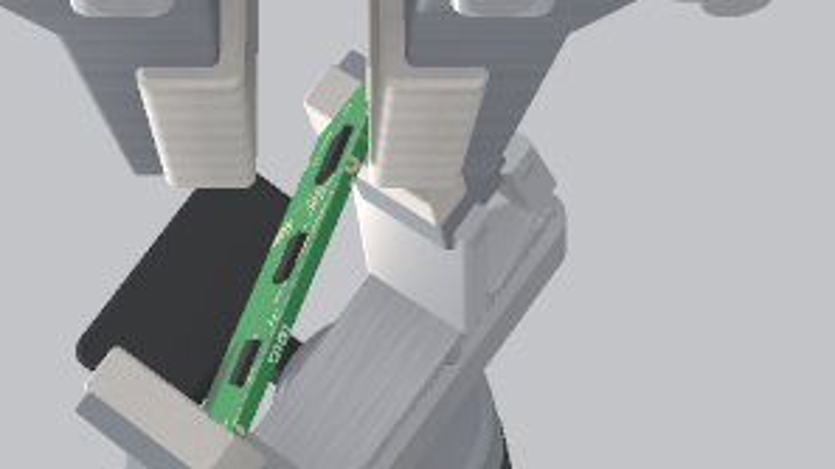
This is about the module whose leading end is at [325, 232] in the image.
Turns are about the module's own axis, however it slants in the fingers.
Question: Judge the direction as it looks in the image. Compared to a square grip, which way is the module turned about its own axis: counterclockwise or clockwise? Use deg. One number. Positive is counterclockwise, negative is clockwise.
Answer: 14
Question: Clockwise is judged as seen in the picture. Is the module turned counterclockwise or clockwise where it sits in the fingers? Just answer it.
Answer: counterclockwise
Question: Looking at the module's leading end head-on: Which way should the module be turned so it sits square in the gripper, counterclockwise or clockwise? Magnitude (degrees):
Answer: clockwise, 14°
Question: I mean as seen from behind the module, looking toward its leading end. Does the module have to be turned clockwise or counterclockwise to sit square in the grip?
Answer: counterclockwise
